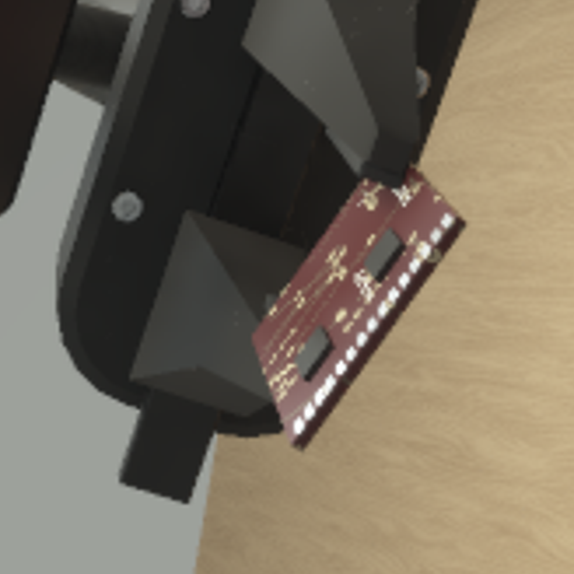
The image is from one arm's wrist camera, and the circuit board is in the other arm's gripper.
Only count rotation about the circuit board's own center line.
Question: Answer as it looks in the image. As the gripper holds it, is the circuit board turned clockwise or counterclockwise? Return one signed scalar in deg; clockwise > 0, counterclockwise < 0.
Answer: 16

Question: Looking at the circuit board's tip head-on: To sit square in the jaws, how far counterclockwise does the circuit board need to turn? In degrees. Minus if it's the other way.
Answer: 16

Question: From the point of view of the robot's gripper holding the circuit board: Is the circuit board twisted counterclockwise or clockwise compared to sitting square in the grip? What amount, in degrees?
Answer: counterclockwise, 16 deg

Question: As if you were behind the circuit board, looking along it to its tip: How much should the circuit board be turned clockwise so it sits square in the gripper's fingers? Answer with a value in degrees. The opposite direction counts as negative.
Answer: 16

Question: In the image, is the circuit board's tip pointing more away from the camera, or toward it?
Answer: toward
